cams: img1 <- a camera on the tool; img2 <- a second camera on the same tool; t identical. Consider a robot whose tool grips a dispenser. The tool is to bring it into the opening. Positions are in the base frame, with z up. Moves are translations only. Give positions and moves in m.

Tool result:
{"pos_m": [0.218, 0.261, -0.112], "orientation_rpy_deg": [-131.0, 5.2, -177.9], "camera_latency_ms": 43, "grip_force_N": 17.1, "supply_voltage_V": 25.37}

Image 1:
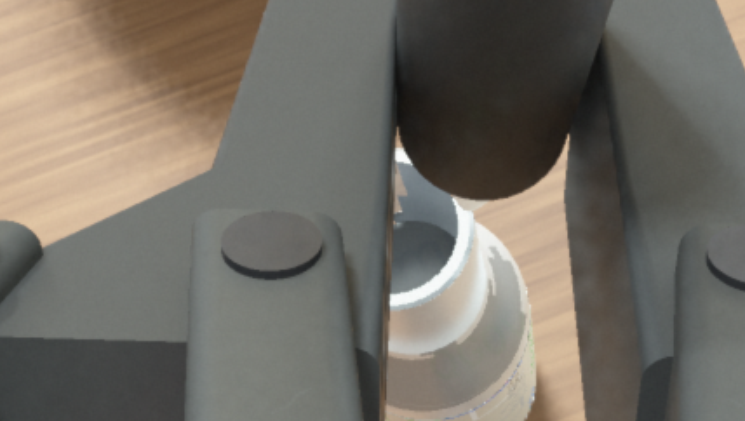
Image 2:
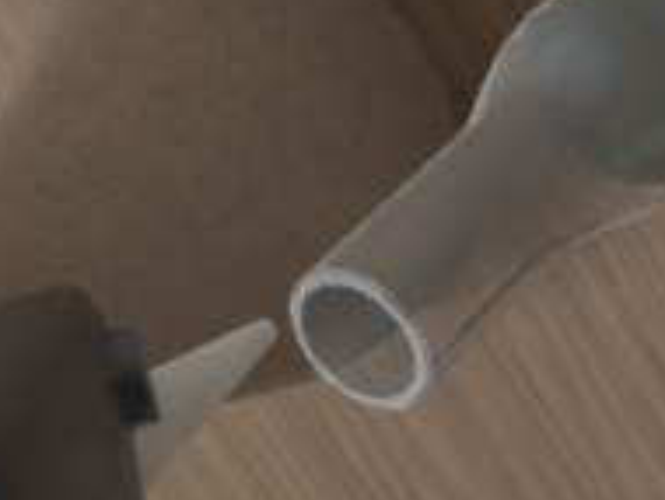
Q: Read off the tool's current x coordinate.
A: 0.218 m
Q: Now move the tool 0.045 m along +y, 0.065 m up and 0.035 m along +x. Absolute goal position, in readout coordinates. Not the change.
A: [0.253, 0.306, -0.047]
